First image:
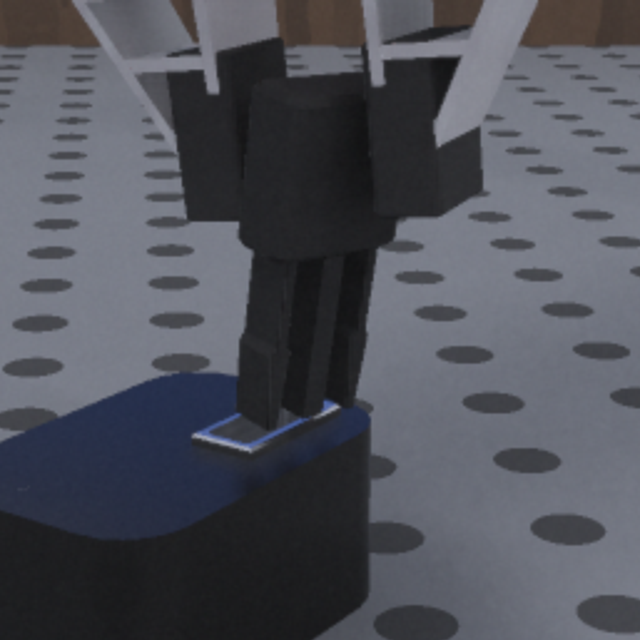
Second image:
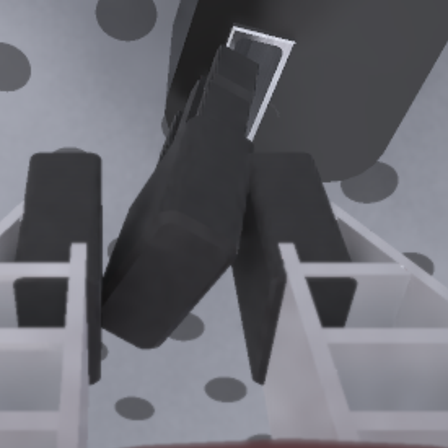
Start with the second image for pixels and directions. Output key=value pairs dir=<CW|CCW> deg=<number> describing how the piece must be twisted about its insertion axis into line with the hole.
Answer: dir=CCW deg=12
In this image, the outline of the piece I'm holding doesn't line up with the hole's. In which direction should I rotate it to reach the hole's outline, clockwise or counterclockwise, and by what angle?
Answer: Counterclockwise, 12°.
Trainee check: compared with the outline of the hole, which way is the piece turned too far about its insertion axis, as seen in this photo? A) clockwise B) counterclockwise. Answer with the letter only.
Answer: A
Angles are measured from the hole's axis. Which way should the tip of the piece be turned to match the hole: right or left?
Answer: Left
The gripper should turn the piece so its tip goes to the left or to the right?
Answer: So the tip goes to the left.
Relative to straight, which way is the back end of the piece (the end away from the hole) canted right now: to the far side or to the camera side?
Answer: Camera side
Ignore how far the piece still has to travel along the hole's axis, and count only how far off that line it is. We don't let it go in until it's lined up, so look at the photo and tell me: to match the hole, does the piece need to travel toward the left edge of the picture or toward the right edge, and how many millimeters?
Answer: Toward the right edge, 4.8 mm
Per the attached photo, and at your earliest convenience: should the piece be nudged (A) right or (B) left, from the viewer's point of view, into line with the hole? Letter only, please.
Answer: A
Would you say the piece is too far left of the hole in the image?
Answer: Yes
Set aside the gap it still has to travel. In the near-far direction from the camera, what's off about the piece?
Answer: It's too near the camera.
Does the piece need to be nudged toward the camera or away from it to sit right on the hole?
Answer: Away from it
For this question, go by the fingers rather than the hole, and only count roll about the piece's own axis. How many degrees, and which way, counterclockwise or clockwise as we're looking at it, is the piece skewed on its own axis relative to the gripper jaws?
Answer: 24 degrees clockwise
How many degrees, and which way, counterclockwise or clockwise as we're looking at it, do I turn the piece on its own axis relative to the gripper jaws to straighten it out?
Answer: 24 degrees counterclockwise
